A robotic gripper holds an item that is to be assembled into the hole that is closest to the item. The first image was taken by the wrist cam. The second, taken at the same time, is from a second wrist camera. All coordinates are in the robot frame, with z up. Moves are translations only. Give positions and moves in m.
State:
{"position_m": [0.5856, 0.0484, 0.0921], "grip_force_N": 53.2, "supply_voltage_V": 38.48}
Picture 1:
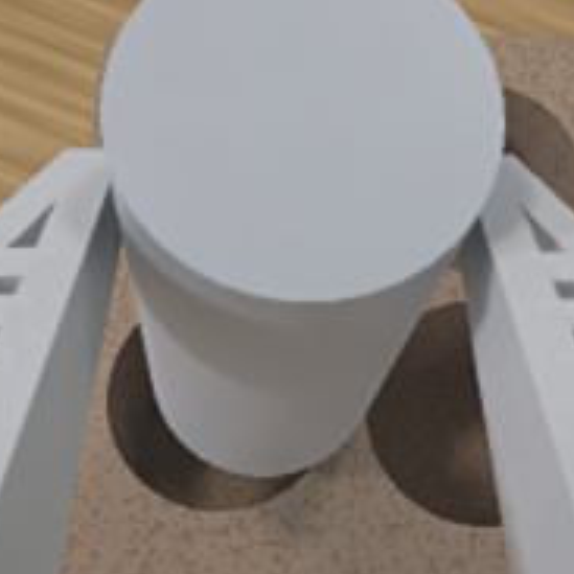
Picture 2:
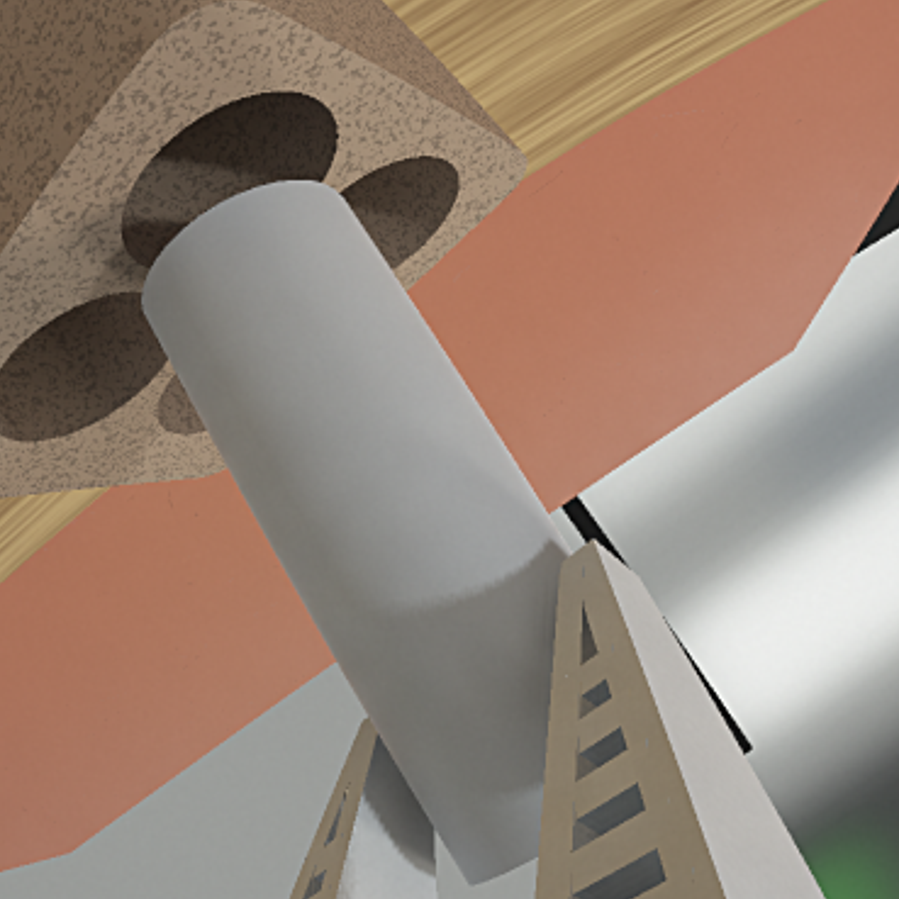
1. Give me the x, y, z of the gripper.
[0.5856, 0.0484, 0.0921]
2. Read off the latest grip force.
53.2 N
